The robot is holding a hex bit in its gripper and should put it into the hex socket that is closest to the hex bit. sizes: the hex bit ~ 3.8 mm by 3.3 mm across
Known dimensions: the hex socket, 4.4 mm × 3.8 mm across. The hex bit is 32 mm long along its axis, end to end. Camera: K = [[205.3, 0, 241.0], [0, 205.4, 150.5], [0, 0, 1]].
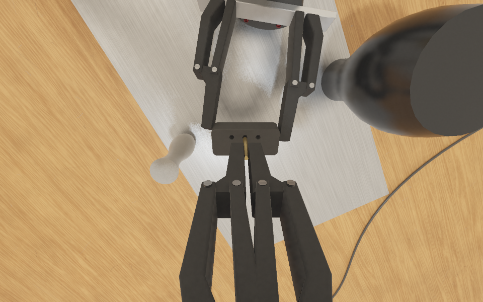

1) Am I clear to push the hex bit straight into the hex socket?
Yes. It's lined up and straight, so slide it straight in.
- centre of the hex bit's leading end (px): [245, 138]
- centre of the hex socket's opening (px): [244, 137]
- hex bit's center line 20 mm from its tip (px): [245, 150]
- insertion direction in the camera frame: [-0.01, -0.51, 0.86]
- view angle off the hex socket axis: 27°
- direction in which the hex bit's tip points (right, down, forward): [-0.01, -0.51, 0.86]
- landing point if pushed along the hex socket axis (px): [244, 137]
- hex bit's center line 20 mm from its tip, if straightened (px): [245, 150]
